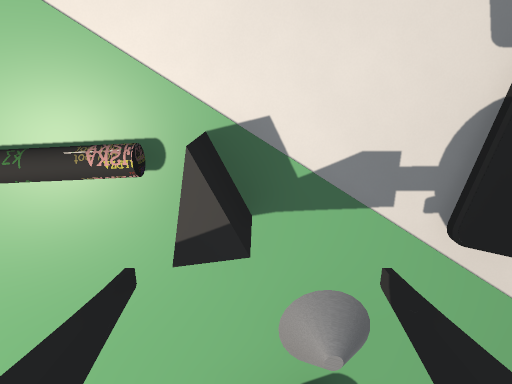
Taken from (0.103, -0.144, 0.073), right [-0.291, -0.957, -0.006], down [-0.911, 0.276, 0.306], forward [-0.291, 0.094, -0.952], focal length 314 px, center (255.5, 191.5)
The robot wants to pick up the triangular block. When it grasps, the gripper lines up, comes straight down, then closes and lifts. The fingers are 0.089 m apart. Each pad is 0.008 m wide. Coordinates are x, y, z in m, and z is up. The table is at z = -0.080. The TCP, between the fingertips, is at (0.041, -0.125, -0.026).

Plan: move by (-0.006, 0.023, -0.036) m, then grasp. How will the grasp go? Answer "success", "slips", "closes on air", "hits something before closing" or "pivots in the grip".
closes on air

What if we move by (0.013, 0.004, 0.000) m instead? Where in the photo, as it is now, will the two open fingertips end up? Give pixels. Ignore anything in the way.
(111, 249) and (363, 249)

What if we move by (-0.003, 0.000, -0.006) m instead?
(144, 272) and (375, 272)

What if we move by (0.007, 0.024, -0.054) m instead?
(126, 218) and (295, 218)

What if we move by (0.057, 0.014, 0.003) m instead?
(16, 138) and (306, 137)

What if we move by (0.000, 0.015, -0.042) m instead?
(139, 235) and (319, 235)

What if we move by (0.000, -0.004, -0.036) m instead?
(171, 230) and (359, 230)

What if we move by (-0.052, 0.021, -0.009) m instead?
(146, 374) and (346, 375)
